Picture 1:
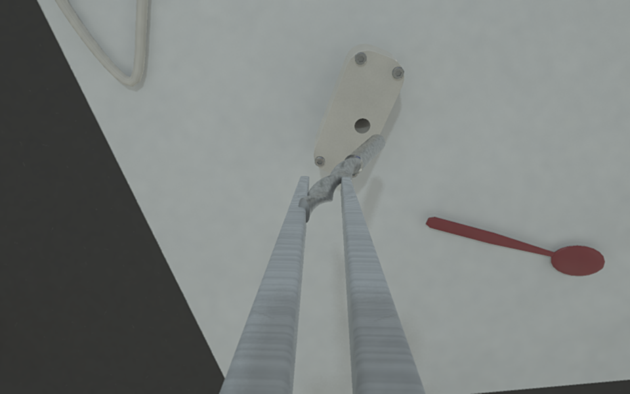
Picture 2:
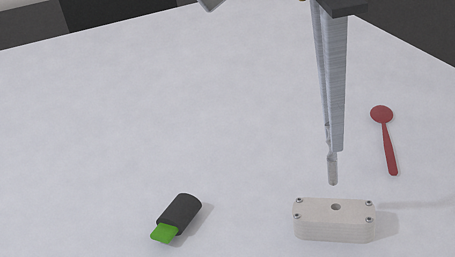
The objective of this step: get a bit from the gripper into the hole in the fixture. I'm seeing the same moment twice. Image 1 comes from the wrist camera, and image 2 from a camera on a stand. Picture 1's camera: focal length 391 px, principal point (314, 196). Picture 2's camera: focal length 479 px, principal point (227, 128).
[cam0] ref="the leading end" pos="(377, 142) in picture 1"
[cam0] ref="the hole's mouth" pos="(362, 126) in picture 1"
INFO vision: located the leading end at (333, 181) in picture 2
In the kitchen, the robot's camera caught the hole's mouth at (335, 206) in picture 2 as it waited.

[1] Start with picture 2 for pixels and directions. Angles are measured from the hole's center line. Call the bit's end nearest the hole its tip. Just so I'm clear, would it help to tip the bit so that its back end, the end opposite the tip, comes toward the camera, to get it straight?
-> No
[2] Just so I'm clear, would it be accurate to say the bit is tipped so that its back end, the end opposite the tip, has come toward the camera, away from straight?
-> Yes
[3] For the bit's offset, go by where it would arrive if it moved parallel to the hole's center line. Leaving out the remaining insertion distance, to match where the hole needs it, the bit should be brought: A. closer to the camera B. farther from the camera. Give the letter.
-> A
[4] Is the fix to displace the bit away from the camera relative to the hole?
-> No
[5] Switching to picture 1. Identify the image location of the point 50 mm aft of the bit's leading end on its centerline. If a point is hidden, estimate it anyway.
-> (346, 170)
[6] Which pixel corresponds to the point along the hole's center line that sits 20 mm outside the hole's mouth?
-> (364, 138)
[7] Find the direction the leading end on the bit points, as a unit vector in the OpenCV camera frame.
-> [0.39, -0.36, 0.85]
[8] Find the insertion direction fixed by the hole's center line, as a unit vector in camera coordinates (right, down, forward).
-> [0.04, -0.49, 0.87]
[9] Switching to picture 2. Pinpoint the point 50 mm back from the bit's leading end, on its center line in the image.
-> (331, 152)
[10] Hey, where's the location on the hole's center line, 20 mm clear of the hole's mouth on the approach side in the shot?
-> (335, 190)
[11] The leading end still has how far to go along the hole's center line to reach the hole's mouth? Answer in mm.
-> 25.2 mm
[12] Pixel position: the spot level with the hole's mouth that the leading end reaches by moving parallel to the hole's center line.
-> (333, 202)
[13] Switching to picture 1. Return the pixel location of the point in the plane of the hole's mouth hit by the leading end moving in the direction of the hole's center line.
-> (372, 125)
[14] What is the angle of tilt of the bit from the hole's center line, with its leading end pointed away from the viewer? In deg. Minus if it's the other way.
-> 13
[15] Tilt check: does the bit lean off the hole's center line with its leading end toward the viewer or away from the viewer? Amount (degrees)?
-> away, 13°
